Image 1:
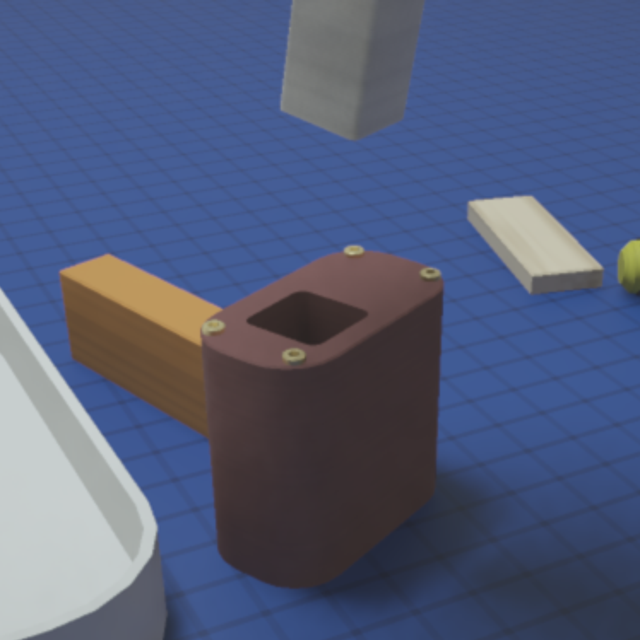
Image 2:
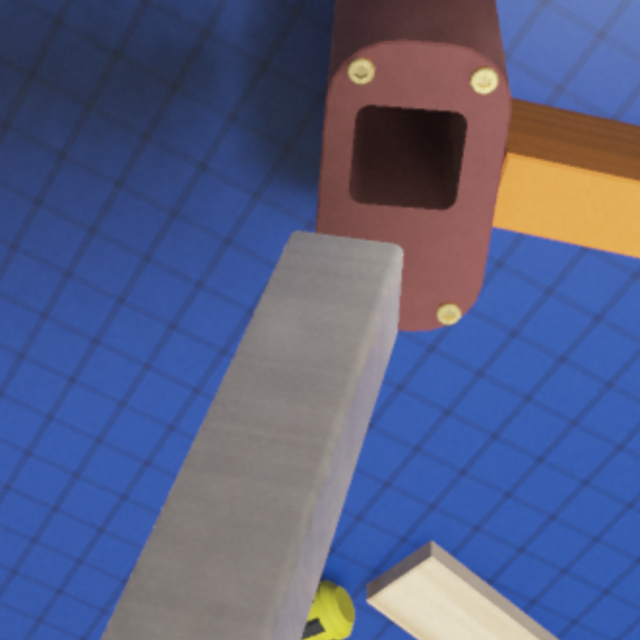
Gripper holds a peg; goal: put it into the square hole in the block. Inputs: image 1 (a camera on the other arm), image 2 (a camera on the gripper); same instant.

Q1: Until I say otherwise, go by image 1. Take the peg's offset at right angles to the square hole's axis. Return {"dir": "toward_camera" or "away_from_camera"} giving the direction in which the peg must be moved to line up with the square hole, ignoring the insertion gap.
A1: {"dir": "away_from_camera"}
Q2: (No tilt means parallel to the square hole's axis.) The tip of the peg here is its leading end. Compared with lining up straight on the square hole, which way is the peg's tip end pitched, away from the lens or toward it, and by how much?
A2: Away from the lens, 5°
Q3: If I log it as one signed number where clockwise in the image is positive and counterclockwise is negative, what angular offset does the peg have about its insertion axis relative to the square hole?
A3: -3°
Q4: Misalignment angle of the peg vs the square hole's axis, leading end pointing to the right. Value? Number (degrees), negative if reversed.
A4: -8
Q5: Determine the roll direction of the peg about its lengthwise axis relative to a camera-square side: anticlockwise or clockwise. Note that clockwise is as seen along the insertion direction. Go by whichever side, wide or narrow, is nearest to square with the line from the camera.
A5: Clockwise
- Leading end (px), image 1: [342, 113]
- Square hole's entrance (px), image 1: [307, 317]
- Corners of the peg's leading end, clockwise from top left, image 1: [276, 108], [331, 87], [406, 118], [354, 141]
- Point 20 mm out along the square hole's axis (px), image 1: [305, 224]
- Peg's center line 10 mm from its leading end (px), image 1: [350, 58]
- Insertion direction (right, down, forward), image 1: [0.00, 0.84, 0.55]
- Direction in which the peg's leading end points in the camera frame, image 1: [-0.16, 0.78, 0.61]
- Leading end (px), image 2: [344, 286]
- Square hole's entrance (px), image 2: [406, 158]
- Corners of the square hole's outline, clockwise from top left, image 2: [356, 103], [469, 112], [455, 211], [347, 202]
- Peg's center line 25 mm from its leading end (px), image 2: [305, 384]
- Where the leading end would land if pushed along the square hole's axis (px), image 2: [351, 151]
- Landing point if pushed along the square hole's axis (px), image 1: [344, 330]
